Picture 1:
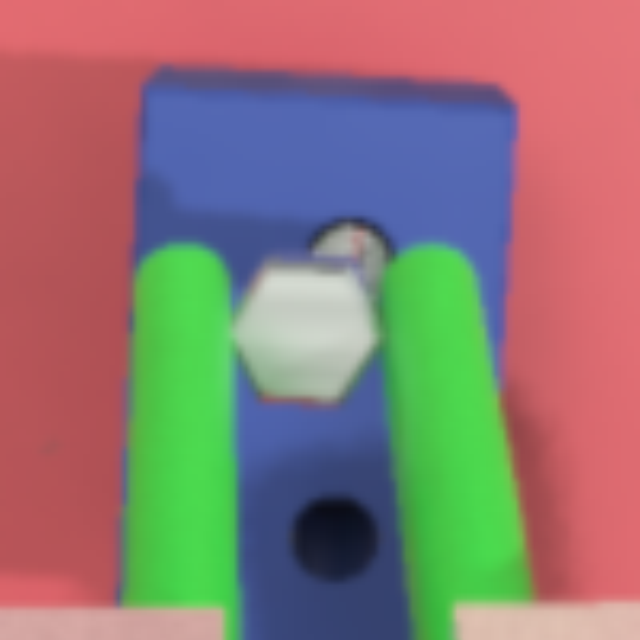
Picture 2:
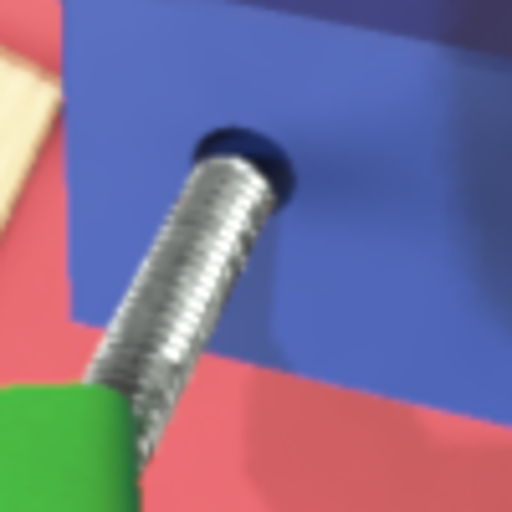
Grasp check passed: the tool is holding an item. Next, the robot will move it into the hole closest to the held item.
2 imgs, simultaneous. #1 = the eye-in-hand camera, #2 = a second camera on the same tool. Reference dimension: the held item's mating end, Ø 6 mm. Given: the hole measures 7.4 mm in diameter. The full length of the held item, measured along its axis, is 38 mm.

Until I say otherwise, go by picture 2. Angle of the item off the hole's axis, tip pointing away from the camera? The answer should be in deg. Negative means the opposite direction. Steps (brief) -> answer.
Tip at (232, 189)
10 mm back along its center line: (181, 289)
If it were straight, that would be at (183, 279)
The difference has a component of 10.9 px farther from the camera
At about 11.67 px/mm, that's 10.9 / 11.67 = 0.9 mm
Its rear end leans asin(0.9 / 10) = 5° that way, so its tip points closer to the camera
Answer: -5
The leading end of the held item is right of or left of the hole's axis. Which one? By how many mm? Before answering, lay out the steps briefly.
Tip at (232, 189), hole at (243, 172)
Gap along the axis ≈ 2.0 mm
Pushed straight in, it lands at (241, 172)
Its miss has a component of 1.8 px left
Scale that way ≈ 14.99 px/mm
Offset = 1.8 / 14.99 = 0.1 mm
Answer: left, 0.1 mm
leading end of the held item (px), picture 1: (351, 264)
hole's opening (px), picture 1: (350, 262)
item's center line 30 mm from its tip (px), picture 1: (315, 317)
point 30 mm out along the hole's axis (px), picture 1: (356, 323)
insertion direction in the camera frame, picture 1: [0.05, -0.06, 1.00]
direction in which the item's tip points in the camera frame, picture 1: [0.14, -0.05, 0.99]
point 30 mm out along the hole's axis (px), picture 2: (83, 469)
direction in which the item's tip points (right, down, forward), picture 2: [0.38, -0.72, 0.59]
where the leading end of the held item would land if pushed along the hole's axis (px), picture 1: (350, 260)
